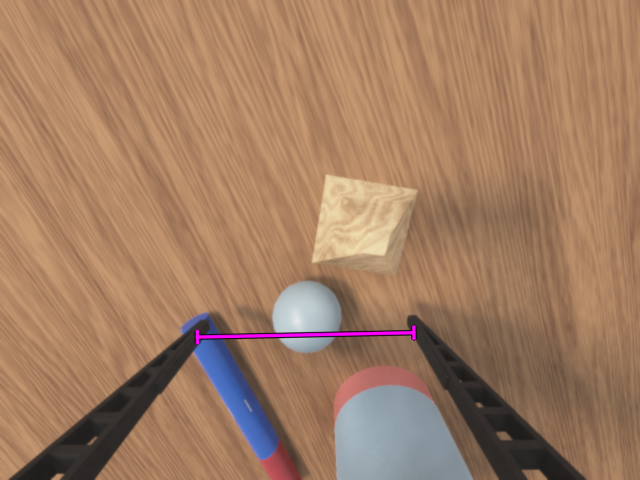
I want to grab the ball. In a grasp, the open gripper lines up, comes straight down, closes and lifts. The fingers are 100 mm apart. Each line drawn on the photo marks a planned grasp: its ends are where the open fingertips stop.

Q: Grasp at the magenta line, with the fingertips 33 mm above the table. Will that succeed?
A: No.
